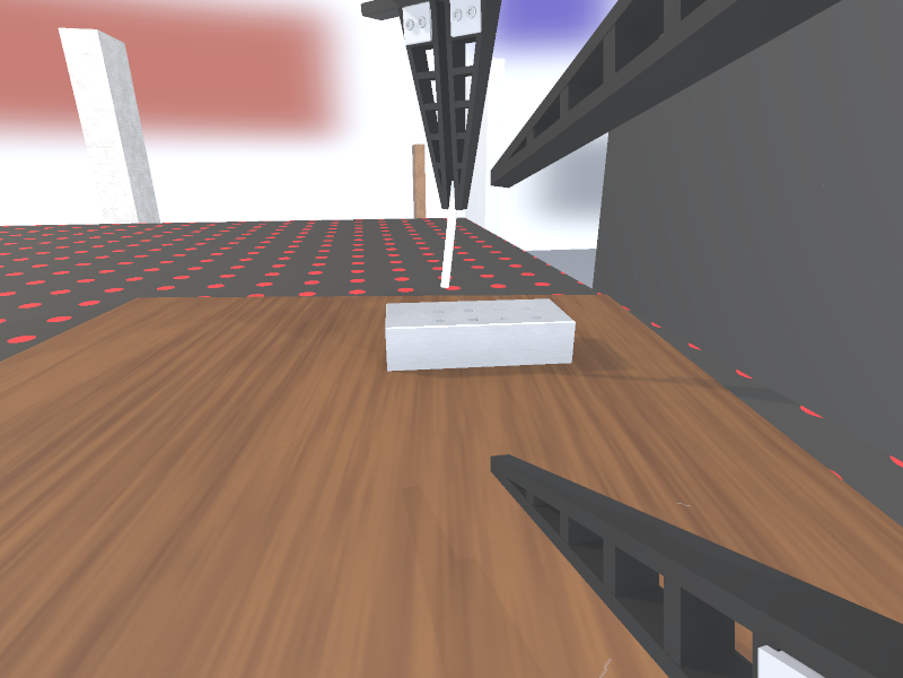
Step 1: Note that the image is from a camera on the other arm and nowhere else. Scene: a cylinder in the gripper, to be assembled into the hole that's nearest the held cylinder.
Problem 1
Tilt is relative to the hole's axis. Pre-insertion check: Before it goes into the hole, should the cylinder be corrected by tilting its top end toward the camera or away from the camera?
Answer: Its top end should be tilted 6.0° toward the camera.
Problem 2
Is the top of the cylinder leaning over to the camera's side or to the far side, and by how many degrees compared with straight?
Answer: To the far side, 6.0 degrees.
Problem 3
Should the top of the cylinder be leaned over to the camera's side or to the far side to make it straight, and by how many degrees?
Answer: To the camera's side, 6.0 degrees.
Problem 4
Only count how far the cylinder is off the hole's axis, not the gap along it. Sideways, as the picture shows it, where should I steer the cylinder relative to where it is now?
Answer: Further left
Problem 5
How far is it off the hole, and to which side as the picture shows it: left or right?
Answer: 2.7 mm to the right
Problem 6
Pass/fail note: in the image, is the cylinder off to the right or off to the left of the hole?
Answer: Off to the right
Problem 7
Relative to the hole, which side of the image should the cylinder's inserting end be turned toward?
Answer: Right
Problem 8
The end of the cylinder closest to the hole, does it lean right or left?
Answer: It leans left.
